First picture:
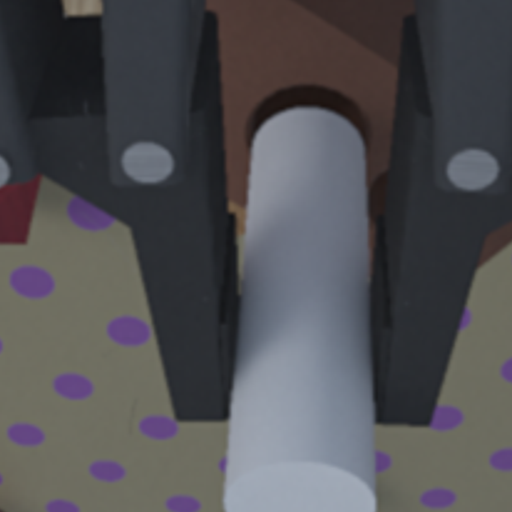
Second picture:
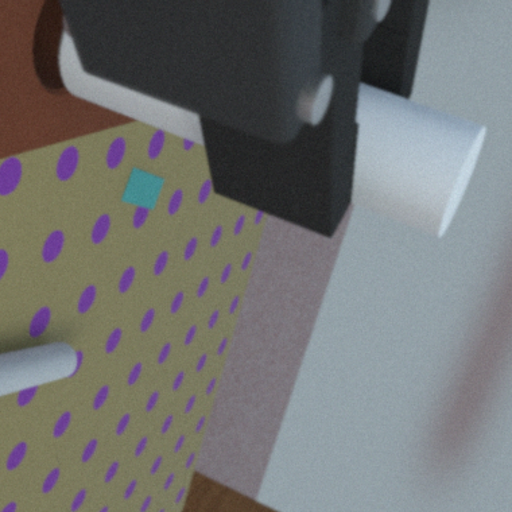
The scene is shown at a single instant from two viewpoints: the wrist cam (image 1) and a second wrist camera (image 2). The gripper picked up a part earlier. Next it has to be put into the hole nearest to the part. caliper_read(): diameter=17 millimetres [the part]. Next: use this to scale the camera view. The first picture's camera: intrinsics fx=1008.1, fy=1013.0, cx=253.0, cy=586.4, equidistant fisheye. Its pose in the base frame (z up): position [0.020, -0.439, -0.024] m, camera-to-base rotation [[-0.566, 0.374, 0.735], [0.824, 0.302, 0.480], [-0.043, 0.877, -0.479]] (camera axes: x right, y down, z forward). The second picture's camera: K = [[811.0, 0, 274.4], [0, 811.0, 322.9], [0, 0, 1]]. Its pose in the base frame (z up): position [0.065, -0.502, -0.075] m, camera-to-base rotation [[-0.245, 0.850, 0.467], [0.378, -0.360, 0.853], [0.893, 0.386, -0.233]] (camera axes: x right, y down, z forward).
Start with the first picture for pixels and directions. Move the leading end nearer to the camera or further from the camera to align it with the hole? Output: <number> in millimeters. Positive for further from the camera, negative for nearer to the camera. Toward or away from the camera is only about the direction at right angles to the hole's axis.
-0.4

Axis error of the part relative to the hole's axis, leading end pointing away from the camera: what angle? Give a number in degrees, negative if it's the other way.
0.0
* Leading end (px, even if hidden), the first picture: [308, 149]
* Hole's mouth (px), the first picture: [308, 135]
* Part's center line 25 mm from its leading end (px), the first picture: [306, 257]
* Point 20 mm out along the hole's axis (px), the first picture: [307, 217]
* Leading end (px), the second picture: [87, 44]
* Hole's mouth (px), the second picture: [70, 36]
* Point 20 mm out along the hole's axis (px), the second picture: [175, 74]
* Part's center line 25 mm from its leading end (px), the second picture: [219, 93]
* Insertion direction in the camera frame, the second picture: [-0.89, -0.39, 0.23]
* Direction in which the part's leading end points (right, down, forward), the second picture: [-0.89, -0.39, 0.24]
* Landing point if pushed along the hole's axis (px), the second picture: [71, 38]
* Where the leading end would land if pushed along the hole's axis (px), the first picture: [308, 138]
